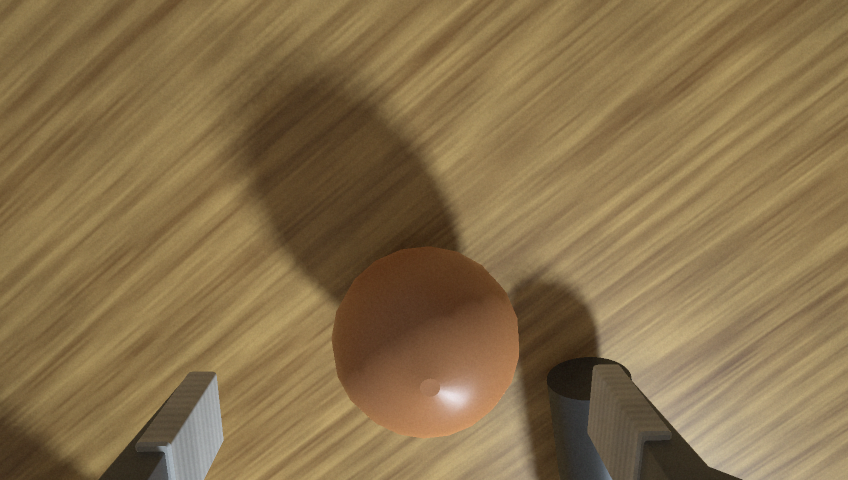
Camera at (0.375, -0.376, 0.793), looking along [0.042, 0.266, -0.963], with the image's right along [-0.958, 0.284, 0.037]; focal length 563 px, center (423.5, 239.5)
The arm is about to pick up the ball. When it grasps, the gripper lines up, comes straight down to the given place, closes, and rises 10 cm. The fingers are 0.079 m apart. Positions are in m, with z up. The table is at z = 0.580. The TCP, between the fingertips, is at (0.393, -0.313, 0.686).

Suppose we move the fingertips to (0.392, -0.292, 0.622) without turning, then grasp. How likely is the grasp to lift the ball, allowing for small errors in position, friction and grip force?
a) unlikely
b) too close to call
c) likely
b

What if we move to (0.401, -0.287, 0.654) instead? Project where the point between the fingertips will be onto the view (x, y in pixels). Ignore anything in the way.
(406, 425)

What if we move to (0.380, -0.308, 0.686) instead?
(472, 404)

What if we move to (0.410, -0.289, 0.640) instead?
(375, 400)

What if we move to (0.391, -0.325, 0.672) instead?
(401, 320)
